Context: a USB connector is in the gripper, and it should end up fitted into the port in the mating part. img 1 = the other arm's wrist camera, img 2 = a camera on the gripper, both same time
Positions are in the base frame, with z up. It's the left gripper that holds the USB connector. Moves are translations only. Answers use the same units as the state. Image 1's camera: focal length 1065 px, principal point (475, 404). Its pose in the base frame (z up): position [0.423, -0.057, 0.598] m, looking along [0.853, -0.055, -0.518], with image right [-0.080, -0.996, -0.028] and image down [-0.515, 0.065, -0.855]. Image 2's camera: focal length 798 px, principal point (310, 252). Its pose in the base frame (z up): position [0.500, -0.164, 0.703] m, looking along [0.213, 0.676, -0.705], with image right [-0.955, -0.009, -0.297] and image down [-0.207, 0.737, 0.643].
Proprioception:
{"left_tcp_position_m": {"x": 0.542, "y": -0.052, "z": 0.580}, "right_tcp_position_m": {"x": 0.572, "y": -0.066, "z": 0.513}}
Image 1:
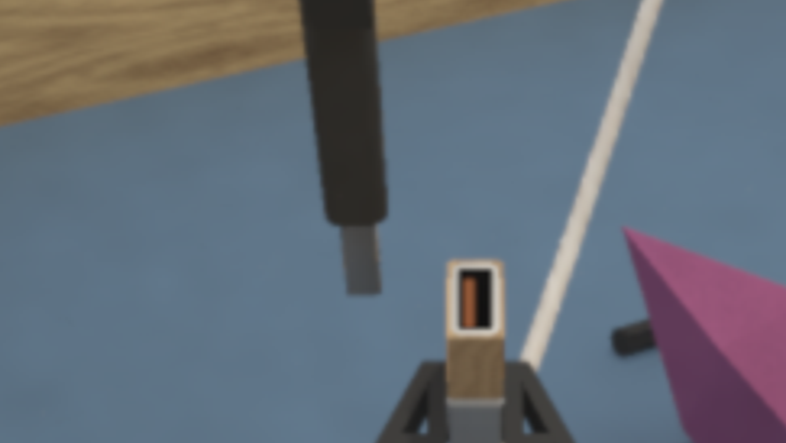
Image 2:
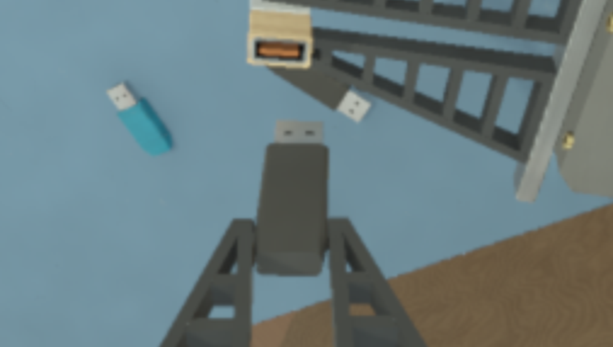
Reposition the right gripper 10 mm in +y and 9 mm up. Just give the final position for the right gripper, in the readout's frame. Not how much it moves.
{"x": 0.572, "y": -0.056, "z": 0.522}
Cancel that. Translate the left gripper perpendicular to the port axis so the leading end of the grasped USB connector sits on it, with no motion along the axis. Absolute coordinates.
{"x": 0.547, "y": -0.067, "z": 0.582}
